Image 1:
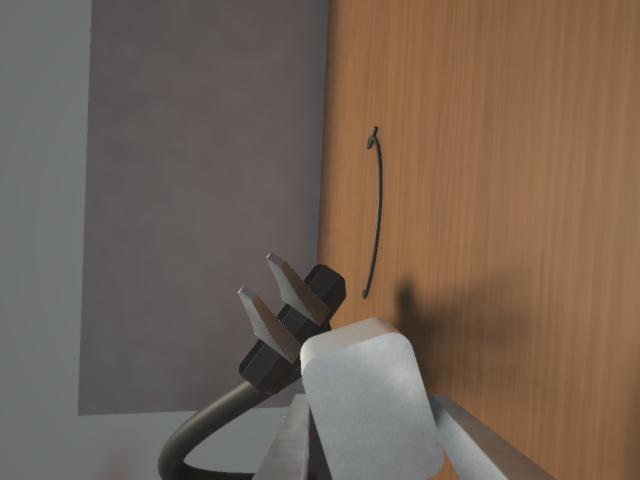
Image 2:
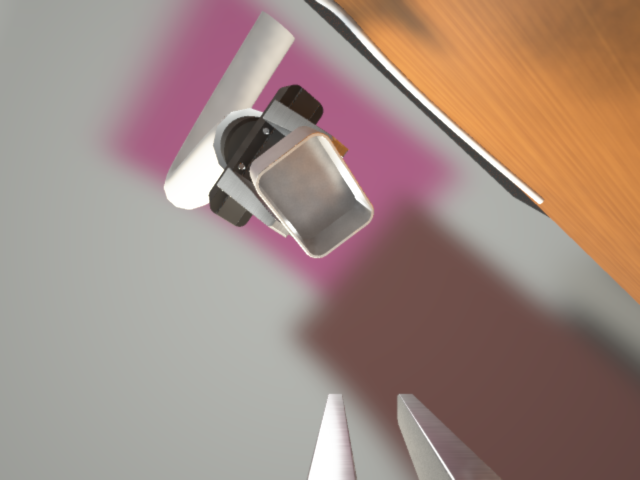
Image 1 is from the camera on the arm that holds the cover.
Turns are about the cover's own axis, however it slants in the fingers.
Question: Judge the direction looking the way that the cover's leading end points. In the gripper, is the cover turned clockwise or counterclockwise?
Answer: counterclockwise

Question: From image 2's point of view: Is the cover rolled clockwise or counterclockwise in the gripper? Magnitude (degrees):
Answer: clockwise, 17 deg
